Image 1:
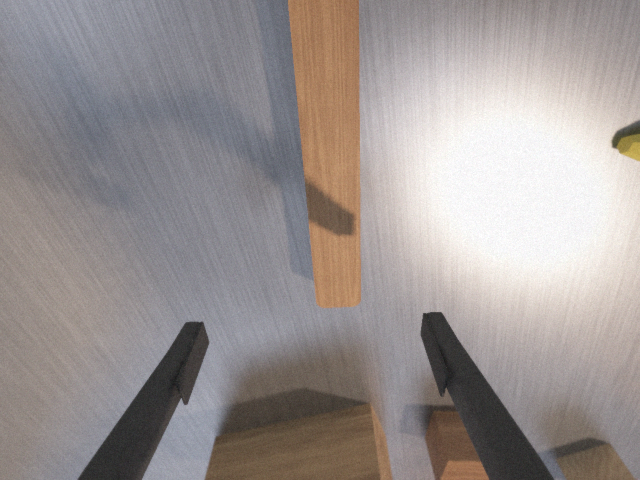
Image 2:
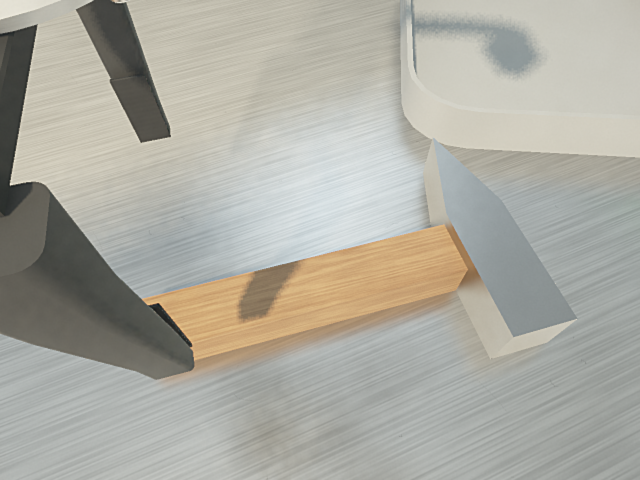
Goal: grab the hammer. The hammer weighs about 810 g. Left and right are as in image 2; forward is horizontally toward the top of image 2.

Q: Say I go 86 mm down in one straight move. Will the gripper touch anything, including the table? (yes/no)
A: yes
